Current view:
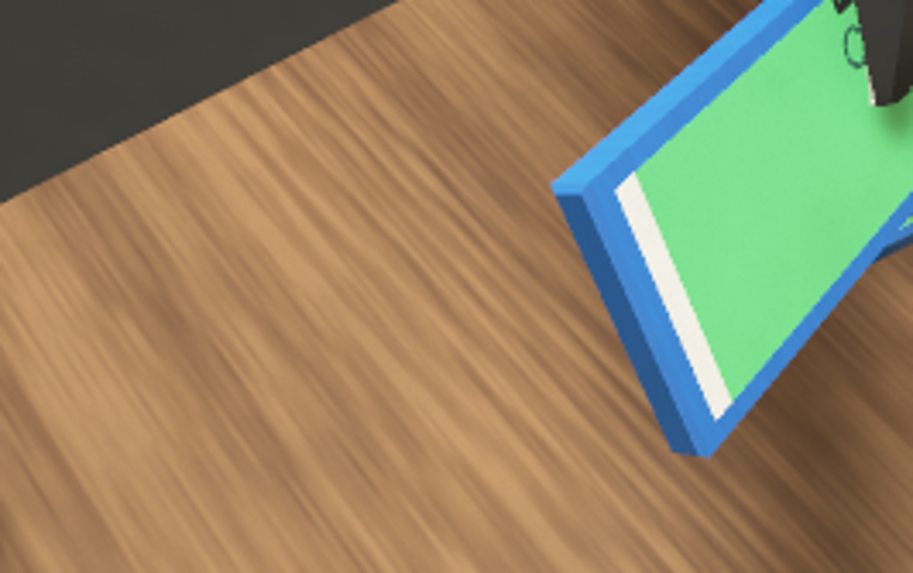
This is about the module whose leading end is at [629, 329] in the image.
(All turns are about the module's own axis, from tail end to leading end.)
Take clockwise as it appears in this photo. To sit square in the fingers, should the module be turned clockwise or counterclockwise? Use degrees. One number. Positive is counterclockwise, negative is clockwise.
+2
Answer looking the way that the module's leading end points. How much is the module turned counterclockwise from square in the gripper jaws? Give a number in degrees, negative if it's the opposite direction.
+2
